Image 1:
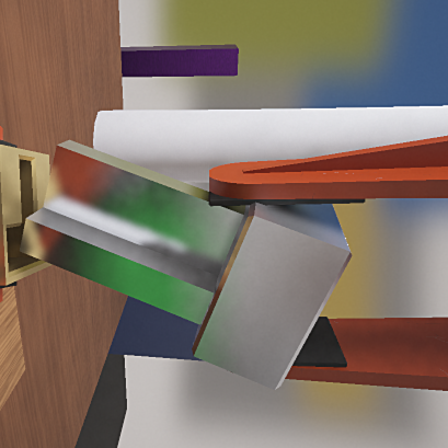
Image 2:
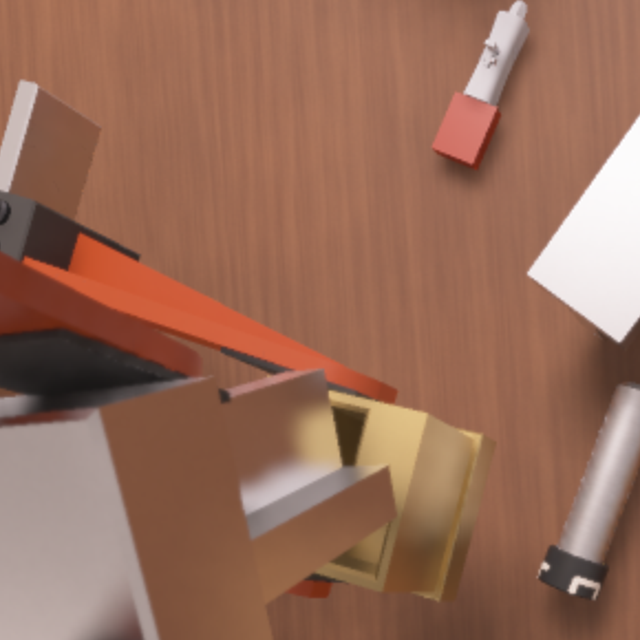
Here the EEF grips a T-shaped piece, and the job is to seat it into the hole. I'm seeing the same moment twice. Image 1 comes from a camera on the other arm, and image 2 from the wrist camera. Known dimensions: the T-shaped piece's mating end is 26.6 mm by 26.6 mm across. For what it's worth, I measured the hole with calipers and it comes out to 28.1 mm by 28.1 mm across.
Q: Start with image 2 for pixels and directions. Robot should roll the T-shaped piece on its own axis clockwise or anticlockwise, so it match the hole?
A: clockwise

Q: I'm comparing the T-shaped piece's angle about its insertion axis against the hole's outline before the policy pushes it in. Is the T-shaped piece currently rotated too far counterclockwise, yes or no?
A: Yes.

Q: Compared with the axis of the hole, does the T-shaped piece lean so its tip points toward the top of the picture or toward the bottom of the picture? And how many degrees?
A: 22° up

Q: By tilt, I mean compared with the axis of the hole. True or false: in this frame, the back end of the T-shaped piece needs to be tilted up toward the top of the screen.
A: True

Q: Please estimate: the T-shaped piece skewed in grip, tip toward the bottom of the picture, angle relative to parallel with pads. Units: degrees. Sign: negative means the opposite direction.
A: -21
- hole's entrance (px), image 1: [30, 212]
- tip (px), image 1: [52, 189]
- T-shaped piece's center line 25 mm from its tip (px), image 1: [139, 223]
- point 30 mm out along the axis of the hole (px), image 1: [140, 210]
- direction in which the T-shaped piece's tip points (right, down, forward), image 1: [-0.92, -0.36, 0.12]
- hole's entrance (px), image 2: [323, 482]
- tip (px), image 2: [318, 446]
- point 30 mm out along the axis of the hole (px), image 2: [239, 460]
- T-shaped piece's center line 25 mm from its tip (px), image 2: [237, 482]
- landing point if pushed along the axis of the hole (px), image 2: [333, 451]
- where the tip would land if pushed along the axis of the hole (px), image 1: [29, 190]
